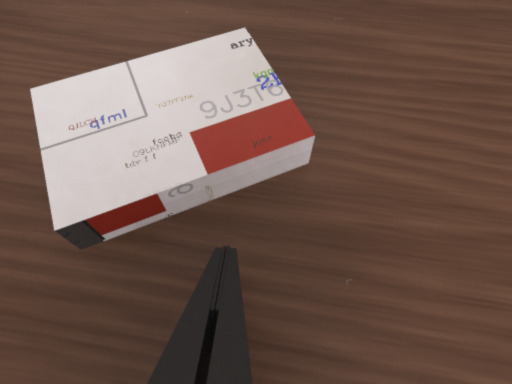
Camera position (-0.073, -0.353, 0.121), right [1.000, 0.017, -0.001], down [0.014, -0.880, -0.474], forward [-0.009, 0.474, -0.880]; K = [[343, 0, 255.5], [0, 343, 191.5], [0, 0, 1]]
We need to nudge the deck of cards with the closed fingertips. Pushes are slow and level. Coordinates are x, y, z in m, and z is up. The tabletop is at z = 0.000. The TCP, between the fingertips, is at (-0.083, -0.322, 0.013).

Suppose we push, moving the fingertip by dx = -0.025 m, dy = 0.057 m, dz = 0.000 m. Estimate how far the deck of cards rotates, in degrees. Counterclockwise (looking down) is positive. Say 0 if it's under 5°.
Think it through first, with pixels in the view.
The push goes from (226, 264) to (172, 124).
In the view, it goes mostly up.
The center of mass is at (171, 126). Projected to the push's height, it's at (169, 120).
The push's line passes through the center of mass.
Pushing up, through the center of mass, slides it with almost no turn.
Answer: 0

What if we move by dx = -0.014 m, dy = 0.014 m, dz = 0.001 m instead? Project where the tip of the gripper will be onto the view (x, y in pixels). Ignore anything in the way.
(187, 223)

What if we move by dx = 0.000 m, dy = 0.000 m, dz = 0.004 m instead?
(226, 259)
